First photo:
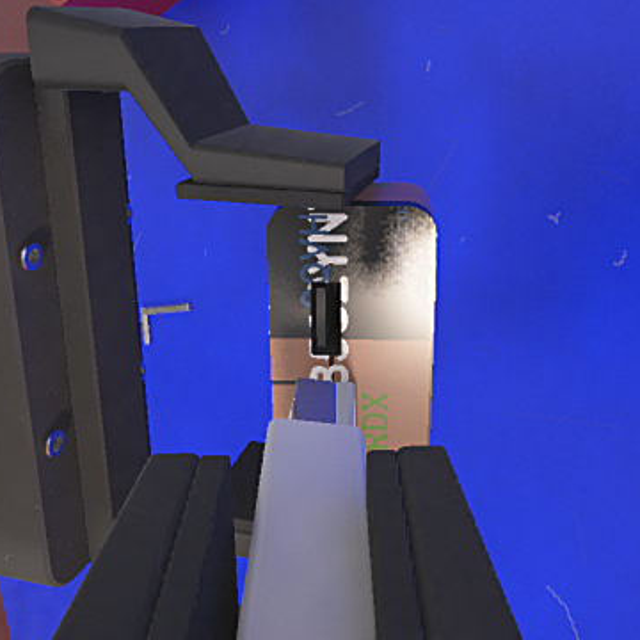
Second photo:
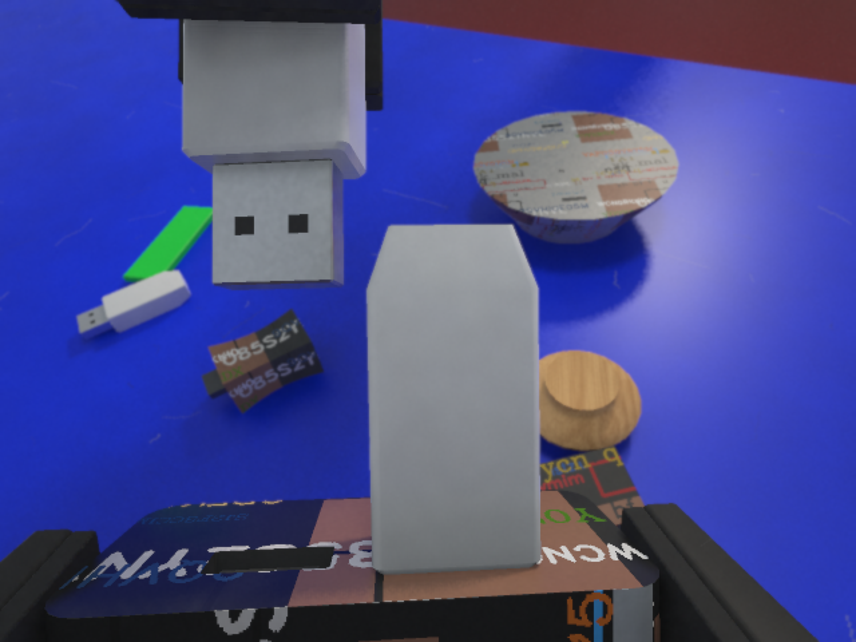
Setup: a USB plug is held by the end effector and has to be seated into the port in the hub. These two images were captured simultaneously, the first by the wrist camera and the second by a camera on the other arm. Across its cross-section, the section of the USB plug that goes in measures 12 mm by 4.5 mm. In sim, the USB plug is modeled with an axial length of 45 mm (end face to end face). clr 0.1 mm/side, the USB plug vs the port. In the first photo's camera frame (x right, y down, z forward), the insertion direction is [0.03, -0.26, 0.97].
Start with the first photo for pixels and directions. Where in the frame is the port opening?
(326, 319)
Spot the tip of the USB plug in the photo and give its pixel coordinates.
(309, 424)
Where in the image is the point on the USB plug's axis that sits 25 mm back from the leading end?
(301, 588)
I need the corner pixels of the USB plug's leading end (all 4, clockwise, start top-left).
(297, 376), (335, 380), (321, 470), (284, 466)
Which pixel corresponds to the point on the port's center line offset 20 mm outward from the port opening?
(311, 382)
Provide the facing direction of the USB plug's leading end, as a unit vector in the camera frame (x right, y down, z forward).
[-0.06, -0.27, 0.96]
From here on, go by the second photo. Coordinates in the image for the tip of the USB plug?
(279, 286)
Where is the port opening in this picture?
(270, 559)
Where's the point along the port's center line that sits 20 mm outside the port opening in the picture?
(265, 359)
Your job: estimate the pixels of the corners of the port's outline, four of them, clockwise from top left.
(215, 551), (335, 545), (329, 568), (198, 574)
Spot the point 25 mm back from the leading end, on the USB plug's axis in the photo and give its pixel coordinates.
(279, 43)
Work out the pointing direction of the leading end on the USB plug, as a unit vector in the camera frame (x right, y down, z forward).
[0.02, 1.00, -0.06]
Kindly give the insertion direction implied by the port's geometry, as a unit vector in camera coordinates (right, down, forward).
[0.02, 1.00, 0.03]
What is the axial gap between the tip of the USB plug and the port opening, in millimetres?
27 mm
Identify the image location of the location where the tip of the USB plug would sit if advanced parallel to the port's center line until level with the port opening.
(286, 556)
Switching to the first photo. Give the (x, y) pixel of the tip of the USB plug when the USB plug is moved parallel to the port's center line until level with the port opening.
(330, 328)
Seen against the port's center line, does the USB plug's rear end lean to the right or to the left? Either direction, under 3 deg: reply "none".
right
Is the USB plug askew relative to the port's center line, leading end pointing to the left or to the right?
left
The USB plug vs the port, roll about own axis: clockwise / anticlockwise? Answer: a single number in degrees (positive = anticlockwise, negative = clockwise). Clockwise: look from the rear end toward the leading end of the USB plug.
-8.7
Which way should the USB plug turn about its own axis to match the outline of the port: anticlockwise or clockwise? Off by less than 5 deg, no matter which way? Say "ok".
anticlockwise
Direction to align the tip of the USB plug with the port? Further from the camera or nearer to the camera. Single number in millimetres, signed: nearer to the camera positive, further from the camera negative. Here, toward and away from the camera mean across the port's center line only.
1
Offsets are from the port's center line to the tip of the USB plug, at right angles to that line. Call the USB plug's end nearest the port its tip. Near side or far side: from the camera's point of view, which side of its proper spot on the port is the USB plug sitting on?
Far side
